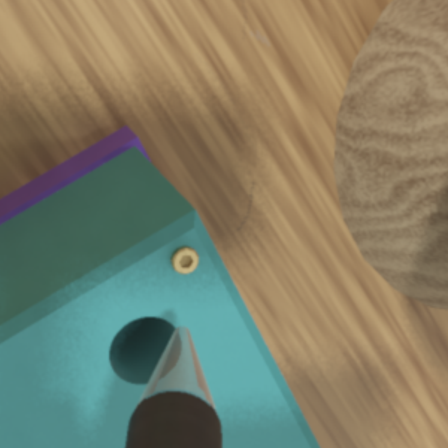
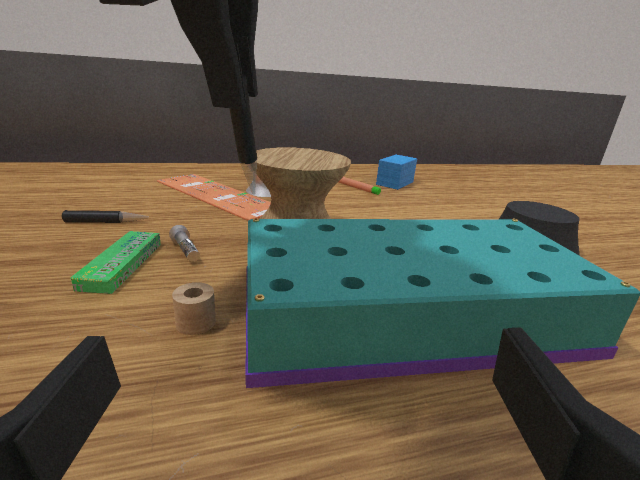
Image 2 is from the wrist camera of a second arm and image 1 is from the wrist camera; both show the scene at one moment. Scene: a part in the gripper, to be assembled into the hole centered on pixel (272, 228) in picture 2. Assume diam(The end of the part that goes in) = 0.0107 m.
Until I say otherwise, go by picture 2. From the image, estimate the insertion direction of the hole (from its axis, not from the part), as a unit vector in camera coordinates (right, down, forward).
[-0.07, 0.91, 0.41]
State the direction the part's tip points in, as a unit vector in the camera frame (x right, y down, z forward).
[0.01, 0.73, 0.68]
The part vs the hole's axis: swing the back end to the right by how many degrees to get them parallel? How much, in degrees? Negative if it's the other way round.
6.8
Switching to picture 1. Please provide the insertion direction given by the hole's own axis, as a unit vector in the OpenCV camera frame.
[-0.32, -0.38, 0.87]
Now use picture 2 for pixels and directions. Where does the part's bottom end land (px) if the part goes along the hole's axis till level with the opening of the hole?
(253, 225)
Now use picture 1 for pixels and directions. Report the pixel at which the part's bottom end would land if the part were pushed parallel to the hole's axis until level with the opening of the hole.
(140, 274)
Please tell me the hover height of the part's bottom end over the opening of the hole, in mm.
21.7
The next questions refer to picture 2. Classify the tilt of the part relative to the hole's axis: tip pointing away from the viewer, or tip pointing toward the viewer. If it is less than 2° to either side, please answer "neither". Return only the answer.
away
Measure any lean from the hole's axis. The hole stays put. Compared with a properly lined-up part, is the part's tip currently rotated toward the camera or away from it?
The tip is rotated 18.0° away from the camera.
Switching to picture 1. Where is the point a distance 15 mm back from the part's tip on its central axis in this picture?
(178, 387)
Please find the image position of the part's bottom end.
(182, 332)
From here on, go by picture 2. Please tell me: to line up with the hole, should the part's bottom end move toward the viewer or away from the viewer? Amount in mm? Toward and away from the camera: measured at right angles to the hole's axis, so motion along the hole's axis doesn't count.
5.0 mm toward
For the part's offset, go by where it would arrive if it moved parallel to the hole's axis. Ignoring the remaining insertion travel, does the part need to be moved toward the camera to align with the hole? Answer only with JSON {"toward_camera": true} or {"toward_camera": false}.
{"toward_camera": true}
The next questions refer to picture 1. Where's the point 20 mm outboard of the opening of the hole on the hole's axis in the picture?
(182, 410)
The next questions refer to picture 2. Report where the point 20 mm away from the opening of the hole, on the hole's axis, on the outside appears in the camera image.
(273, 199)
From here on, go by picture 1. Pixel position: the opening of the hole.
(145, 350)
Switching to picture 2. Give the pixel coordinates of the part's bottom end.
(253, 193)
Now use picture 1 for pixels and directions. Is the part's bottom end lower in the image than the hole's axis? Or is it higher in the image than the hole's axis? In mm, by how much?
13.4 mm higher
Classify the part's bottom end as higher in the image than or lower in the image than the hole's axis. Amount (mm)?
13.4 mm higher
